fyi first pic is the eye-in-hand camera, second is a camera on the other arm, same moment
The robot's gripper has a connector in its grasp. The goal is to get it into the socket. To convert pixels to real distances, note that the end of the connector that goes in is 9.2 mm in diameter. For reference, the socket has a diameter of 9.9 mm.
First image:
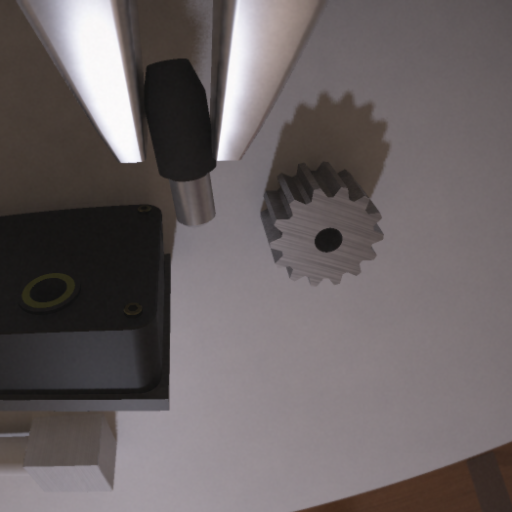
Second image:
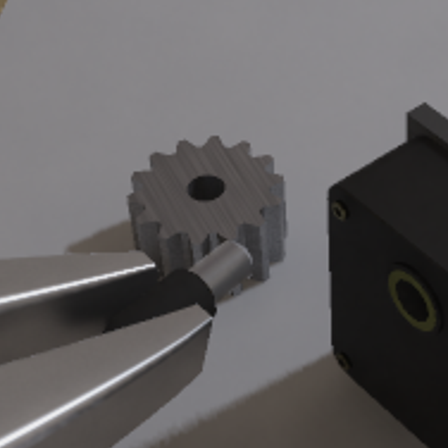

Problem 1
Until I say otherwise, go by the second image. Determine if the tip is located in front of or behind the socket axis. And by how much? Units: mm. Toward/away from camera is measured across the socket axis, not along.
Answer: 27.4 mm behind

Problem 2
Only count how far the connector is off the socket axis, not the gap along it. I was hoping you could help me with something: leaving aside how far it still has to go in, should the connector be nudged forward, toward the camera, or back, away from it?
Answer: forward

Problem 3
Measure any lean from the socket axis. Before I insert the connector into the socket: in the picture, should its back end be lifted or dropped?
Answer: Lifted

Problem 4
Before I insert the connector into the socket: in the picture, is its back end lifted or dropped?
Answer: Dropped

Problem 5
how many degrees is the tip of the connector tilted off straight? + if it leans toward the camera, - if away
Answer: -5°

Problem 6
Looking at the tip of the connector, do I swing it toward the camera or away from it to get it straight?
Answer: Toward

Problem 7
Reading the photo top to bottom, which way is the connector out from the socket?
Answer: Toward the top

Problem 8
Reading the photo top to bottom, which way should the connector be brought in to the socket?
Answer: Toward the bottom
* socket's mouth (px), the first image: [48, 289]
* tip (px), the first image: [197, 220]
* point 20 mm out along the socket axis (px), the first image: [30, 222]
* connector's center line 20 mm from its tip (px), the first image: [183, 142]
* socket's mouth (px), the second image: [411, 300]
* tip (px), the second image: [242, 255]
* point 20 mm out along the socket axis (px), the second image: [335, 352]
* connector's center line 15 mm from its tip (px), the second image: [190, 296]
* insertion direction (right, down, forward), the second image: [0.73, -0.46, 0.51]
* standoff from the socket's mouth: 14.3 mm
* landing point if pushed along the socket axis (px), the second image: [294, 223]
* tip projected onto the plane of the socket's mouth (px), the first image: [196, 268]
